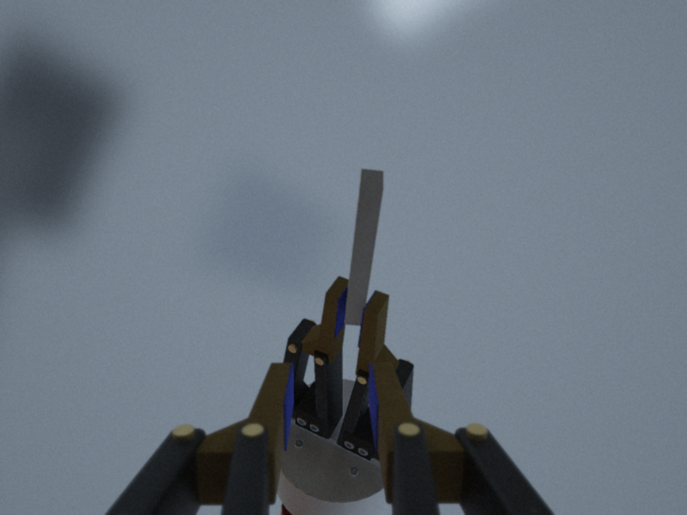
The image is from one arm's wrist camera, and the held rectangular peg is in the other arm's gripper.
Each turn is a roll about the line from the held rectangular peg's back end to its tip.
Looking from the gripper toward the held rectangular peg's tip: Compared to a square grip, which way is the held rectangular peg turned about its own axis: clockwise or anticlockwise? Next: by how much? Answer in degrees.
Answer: Clockwise, 22 degrees

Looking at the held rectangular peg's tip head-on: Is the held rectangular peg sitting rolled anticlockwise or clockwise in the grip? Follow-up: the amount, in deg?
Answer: Anticlockwise, 22 degrees

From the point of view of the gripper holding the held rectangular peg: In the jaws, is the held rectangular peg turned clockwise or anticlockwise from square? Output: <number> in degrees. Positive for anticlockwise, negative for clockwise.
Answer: -22
